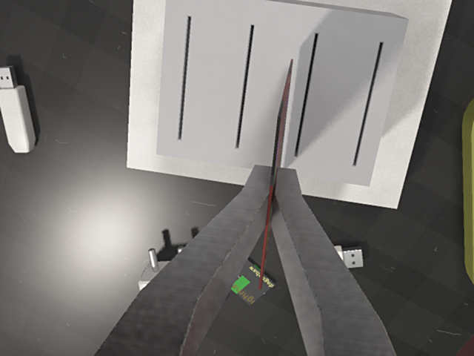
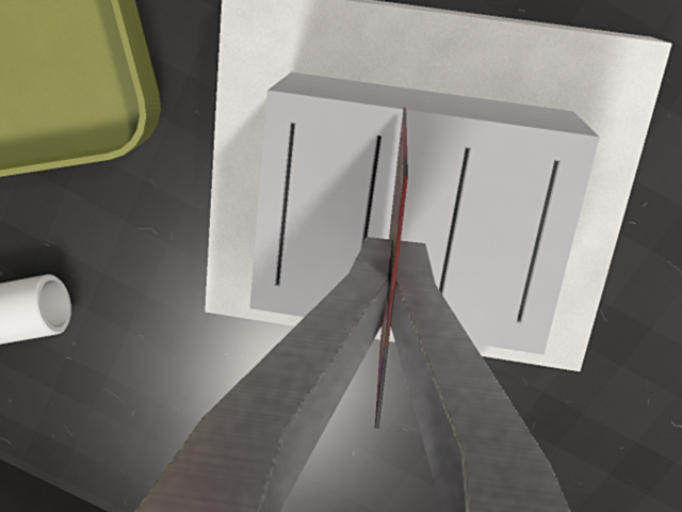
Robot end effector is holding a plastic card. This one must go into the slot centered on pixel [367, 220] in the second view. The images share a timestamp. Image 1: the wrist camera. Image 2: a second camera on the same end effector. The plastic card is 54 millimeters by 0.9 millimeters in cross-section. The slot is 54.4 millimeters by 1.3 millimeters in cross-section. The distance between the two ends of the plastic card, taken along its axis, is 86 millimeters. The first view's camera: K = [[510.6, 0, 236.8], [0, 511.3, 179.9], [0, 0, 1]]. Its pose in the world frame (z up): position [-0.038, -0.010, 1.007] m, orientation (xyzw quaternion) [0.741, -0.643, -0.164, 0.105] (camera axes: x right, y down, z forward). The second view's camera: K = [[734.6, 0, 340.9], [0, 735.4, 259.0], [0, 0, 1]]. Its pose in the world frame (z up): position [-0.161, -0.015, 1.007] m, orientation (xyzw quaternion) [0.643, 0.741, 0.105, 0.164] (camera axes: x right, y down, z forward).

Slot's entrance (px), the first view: [305, 98]
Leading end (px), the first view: [284, 121]
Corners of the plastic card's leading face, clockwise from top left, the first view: [290, 62], [292, 62], [279, 176], [277, 175]
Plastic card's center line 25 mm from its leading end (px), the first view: [281, 140]
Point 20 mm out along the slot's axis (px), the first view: [306, 109]
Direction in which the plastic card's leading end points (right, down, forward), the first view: [0.14, -0.39, 0.91]
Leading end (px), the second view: [394, 196]
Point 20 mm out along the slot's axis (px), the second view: [362, 241]
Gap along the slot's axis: 4.7 mm
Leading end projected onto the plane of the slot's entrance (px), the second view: [395, 192]
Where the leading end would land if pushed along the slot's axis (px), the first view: [285, 119]
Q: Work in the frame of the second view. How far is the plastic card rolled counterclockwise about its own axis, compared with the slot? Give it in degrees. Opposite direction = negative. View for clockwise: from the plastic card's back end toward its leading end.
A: 2
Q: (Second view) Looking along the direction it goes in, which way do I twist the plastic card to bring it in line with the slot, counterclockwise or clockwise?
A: Twist it 2° clockwise.
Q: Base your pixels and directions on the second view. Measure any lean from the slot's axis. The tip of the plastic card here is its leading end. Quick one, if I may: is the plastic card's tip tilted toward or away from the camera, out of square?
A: Away
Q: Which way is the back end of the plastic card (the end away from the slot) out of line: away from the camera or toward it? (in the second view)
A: Toward it
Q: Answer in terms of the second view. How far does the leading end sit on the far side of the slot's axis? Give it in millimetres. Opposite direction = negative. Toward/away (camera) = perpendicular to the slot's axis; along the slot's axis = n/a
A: -10.7
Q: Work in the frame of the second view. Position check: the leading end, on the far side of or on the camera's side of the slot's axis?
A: Camera's side
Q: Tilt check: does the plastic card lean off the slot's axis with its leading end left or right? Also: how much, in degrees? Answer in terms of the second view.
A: 1° left
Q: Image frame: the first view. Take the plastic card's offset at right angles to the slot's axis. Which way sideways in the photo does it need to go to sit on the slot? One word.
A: right
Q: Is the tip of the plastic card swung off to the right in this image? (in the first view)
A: Yes.
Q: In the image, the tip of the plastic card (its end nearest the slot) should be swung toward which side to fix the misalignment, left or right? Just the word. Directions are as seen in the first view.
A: left
